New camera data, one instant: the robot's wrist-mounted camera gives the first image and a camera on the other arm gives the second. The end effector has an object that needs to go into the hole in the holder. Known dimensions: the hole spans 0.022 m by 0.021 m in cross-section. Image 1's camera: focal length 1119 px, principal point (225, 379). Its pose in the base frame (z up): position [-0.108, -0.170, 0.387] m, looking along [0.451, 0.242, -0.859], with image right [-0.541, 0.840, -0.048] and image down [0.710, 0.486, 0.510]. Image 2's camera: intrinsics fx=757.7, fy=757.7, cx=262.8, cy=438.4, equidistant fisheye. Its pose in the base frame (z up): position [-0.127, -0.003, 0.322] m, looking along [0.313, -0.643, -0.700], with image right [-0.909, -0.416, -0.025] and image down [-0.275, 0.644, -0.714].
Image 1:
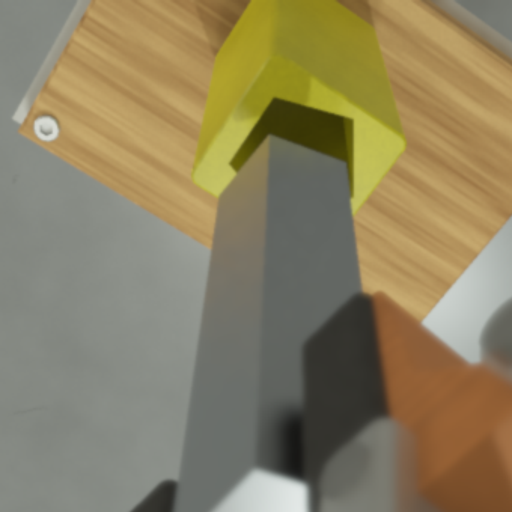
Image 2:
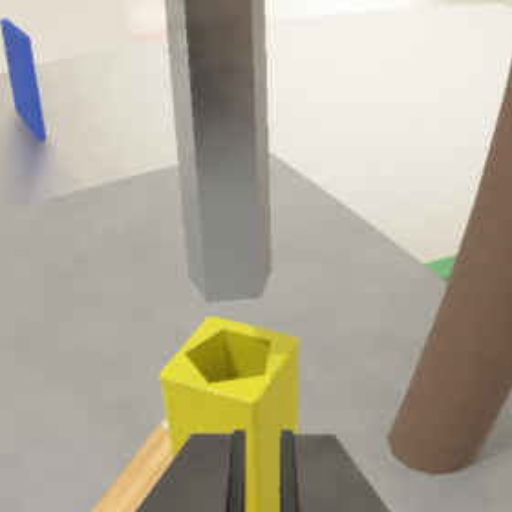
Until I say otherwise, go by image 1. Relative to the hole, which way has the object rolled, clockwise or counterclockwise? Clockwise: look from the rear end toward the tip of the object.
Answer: Clockwise
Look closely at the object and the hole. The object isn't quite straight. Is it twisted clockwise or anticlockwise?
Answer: clockwise
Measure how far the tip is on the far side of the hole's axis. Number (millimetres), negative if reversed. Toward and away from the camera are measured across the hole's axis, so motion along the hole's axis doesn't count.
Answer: -1.5
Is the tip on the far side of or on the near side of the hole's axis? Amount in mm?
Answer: 1.5 mm to the near side
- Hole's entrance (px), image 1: (297, 161)
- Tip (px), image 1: (287, 198)
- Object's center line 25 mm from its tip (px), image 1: (287, 269)
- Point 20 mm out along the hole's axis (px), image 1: (298, 206)
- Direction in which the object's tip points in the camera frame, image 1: [0.05, -0.51, 0.86]
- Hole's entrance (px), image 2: (230, 355)
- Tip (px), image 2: (231, 280)
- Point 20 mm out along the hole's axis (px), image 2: (225, 287)
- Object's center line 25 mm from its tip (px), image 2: (225, 183)
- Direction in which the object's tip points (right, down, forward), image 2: [0.02, 0.71, 0.70]
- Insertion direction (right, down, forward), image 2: [0.02, 0.71, 0.70]
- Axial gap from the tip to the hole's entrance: 20.6 mm
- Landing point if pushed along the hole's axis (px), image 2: (235, 350)
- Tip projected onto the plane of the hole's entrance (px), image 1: (287, 152)
